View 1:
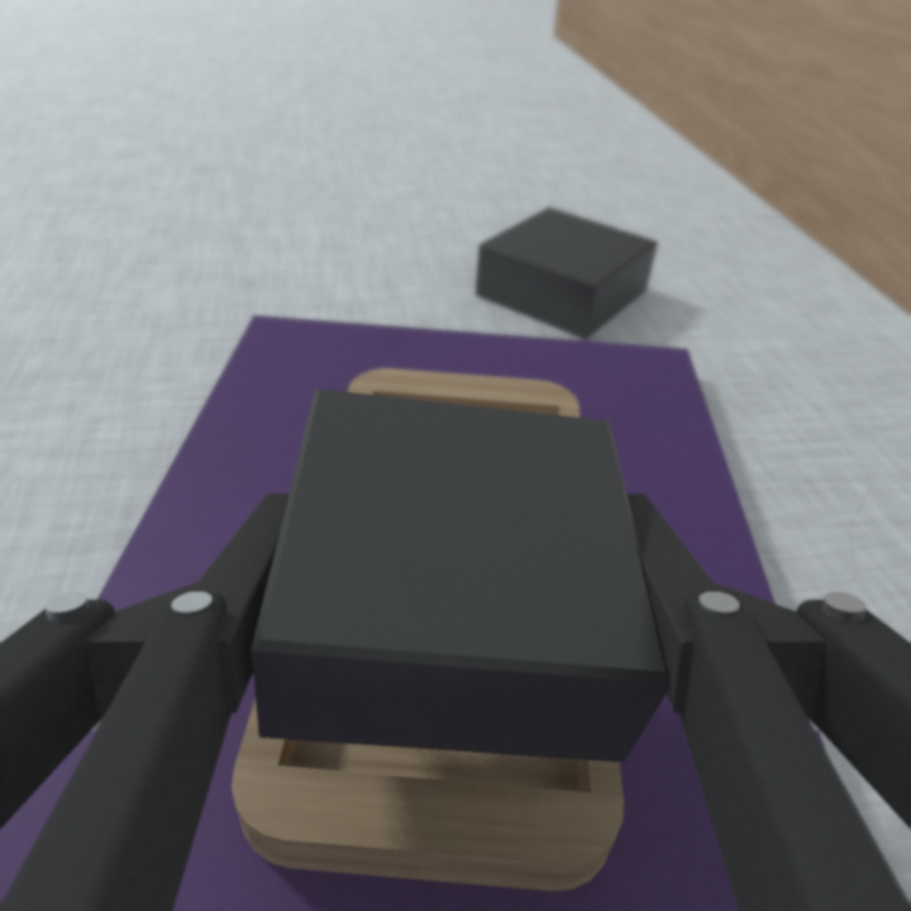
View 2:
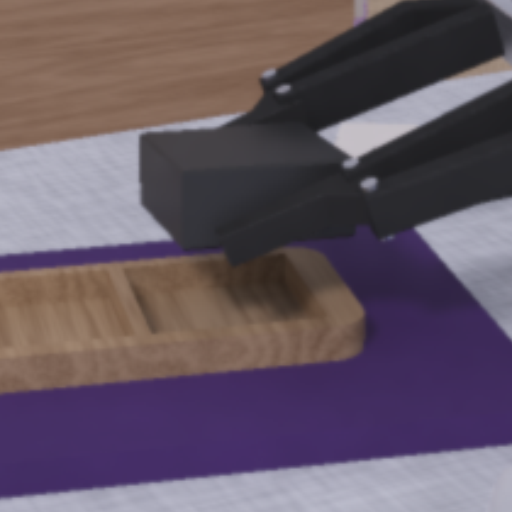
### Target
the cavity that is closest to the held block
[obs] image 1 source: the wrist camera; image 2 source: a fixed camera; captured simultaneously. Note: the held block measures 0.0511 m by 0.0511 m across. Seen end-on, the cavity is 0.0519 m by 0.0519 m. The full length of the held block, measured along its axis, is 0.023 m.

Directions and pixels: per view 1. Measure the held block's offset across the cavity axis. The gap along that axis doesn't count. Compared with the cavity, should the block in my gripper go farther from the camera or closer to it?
It should go farther from the camera.

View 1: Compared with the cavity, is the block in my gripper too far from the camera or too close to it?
It's too close to the camera.

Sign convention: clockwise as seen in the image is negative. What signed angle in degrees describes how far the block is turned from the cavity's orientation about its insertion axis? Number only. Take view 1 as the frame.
3

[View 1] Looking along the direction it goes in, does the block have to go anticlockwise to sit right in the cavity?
No

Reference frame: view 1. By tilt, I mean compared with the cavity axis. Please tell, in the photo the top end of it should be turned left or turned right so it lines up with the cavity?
left

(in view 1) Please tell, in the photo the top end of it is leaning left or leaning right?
right

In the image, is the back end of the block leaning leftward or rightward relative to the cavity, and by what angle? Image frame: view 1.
Rightward, 5°
